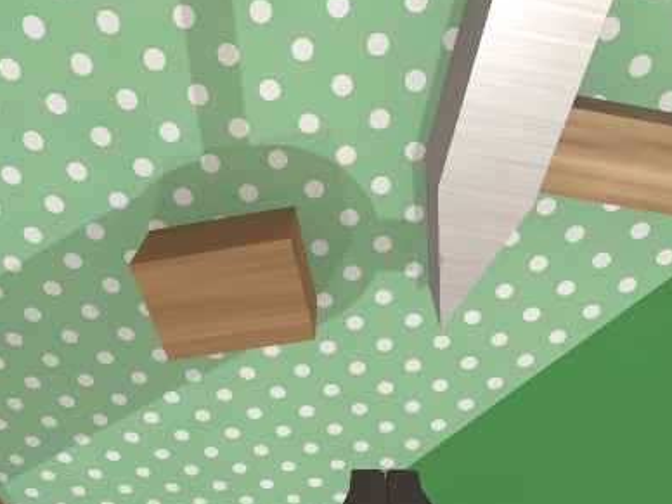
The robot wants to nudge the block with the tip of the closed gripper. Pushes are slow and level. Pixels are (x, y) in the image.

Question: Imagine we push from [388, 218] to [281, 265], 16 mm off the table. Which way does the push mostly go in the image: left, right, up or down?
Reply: left

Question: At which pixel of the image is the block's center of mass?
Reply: [231, 284]

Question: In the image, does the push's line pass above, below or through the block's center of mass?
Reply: Through it

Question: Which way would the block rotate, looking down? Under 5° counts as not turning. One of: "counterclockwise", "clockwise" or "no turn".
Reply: no turn
